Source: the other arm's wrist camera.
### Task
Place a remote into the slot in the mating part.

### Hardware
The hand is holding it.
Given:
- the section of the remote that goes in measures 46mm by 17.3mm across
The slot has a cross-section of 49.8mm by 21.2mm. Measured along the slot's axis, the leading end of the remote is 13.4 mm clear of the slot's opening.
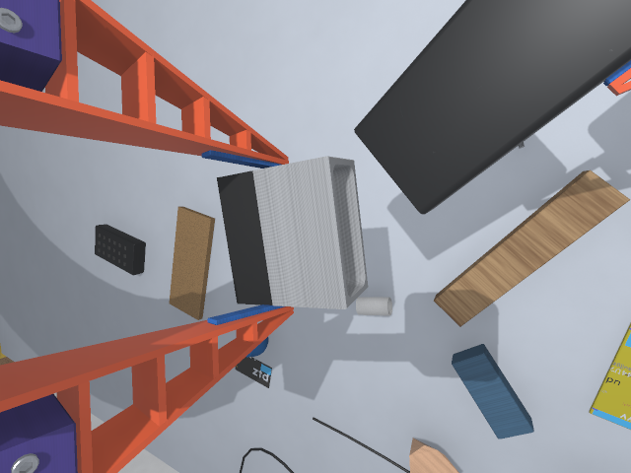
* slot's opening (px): [350, 229]
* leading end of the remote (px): [393, 169]
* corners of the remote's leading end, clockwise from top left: [352, 130], [369, 131], [433, 208], [421, 215]
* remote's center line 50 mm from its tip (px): [504, 66]
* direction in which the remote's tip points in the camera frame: [-0.58, 0.55, 0.60]
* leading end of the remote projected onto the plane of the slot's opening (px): [363, 174]

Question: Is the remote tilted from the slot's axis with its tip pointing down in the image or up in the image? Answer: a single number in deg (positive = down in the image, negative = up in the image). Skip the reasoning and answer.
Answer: 32.4

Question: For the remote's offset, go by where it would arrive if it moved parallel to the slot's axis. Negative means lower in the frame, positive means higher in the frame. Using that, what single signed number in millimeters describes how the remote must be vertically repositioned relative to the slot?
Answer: -22 mm

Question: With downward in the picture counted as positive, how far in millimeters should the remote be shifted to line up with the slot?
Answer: +22 mm

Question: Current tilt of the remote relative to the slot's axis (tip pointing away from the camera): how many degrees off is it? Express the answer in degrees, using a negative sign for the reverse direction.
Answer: 12.5

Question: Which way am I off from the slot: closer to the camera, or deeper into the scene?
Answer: Deeper into the scene.

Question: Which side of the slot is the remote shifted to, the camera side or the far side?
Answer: The far side, 22 mm.

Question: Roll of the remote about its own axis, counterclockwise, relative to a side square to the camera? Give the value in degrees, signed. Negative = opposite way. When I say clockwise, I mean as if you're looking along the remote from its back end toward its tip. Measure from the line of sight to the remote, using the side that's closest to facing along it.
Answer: -11.8
